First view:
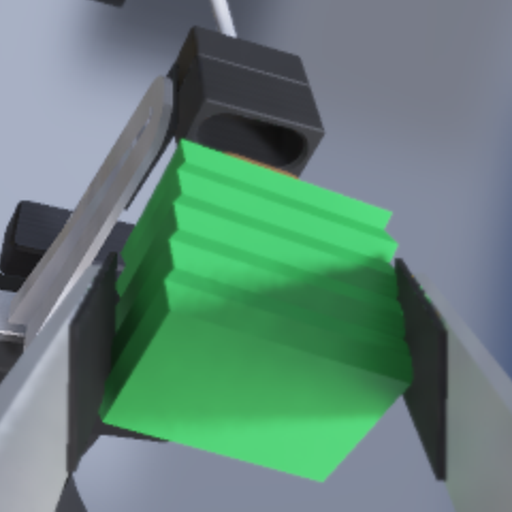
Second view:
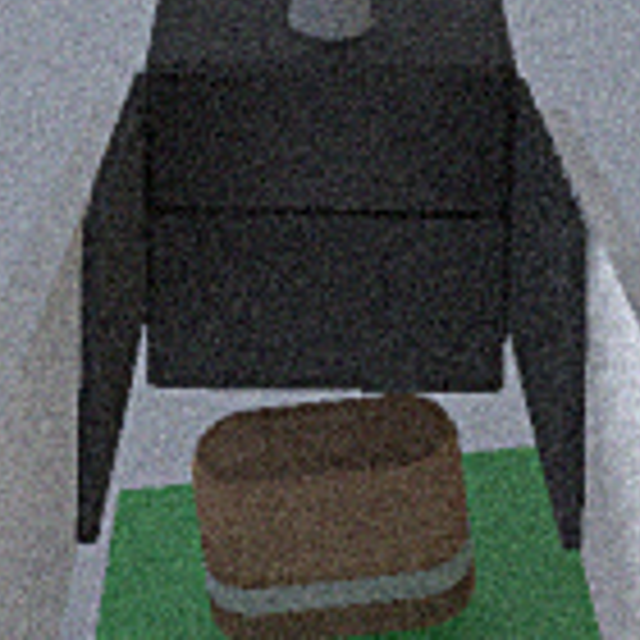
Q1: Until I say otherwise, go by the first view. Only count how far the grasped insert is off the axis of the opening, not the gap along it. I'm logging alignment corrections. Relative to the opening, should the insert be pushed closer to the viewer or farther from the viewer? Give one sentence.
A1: It should be pushed closer to the viewer.
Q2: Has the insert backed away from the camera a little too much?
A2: Yes
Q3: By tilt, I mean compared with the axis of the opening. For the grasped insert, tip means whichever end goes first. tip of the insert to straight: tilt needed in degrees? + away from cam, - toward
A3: -2.0°
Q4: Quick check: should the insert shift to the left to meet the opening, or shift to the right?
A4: It should shift to the right.
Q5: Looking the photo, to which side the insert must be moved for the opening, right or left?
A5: Right
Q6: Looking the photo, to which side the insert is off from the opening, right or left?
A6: Left
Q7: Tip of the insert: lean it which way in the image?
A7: Left
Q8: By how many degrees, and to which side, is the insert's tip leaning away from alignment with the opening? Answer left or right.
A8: 8.0 degrees, right
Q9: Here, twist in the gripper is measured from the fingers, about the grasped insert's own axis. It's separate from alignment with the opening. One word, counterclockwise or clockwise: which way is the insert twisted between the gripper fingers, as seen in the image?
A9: clockwise
